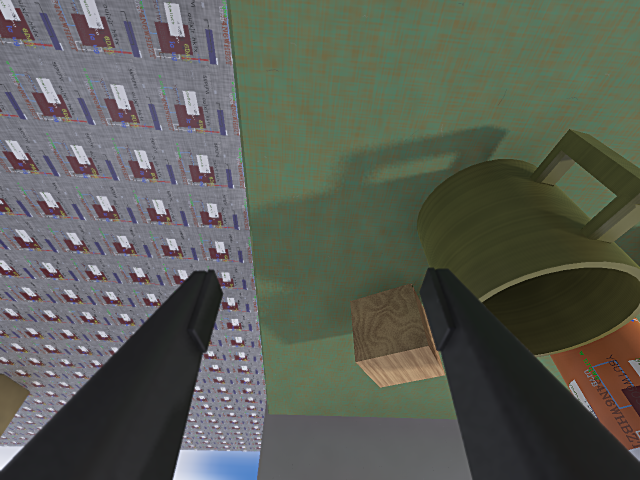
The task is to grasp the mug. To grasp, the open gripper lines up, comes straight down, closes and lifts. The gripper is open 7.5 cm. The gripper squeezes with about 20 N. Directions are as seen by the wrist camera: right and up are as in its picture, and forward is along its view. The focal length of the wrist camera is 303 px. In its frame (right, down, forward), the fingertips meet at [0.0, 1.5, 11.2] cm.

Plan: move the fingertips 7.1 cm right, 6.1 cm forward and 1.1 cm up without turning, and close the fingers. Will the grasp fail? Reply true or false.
false
